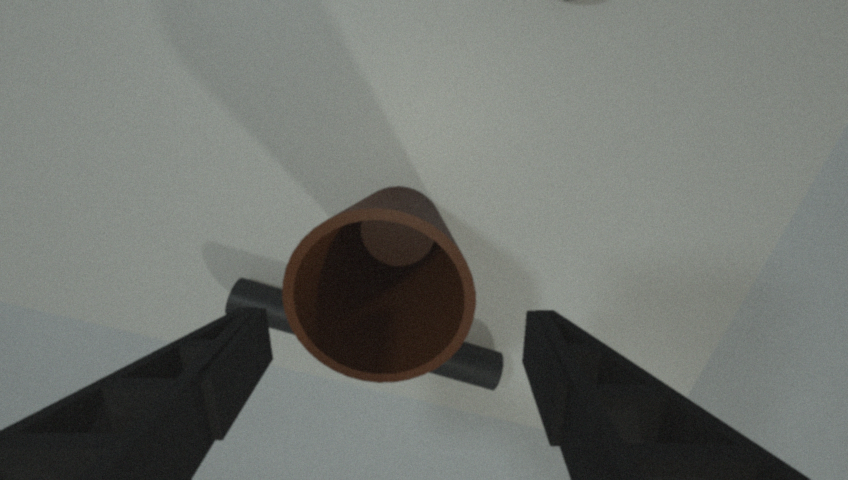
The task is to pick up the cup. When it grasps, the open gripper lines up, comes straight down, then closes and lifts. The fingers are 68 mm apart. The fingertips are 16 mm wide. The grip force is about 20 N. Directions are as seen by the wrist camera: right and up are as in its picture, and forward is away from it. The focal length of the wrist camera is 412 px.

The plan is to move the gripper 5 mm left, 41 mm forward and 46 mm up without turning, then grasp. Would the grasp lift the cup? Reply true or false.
false

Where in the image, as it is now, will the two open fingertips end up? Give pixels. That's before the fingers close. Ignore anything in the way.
(298, 184) and (482, 184)
